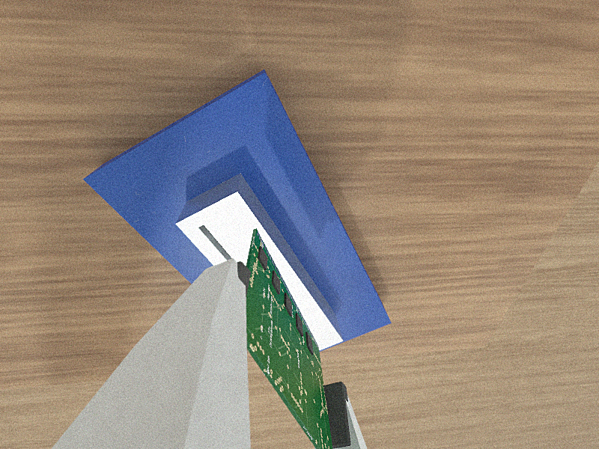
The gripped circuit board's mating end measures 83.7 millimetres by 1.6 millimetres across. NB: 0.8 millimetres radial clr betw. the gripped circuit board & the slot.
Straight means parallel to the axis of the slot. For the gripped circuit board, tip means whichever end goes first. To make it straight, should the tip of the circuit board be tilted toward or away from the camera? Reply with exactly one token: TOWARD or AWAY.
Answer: TOWARD

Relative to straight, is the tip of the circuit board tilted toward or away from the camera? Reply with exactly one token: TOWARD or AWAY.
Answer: AWAY

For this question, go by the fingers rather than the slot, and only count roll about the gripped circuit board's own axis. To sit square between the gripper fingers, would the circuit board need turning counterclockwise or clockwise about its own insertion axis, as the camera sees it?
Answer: Counterclockwise

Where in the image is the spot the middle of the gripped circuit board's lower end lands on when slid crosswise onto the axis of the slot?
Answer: [241, 311]

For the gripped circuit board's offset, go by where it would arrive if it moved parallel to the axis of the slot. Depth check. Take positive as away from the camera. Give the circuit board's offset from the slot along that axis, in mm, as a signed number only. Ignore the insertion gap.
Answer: -11.4

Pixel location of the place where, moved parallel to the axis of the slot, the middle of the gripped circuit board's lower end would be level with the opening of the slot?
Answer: [286, 261]

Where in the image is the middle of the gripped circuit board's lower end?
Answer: [289, 293]

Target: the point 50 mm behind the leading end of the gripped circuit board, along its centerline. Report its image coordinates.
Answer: [292, 383]

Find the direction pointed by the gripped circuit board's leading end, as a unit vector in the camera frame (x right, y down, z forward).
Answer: [-0.05, -0.42, 0.90]

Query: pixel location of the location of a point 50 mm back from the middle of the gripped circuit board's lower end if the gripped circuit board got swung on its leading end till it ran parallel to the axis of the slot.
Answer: [300, 392]

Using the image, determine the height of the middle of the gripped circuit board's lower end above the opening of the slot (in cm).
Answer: 2.66 cm

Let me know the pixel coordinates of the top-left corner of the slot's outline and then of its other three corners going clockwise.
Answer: [198, 228], [203, 225], [279, 314], [275, 316]

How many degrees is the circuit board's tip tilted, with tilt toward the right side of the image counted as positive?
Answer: 4°

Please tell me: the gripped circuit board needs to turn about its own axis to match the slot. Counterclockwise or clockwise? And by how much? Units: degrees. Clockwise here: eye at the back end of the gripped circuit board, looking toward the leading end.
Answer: Counterclockwise, 5°

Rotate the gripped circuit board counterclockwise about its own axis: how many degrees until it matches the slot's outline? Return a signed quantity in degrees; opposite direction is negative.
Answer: 5
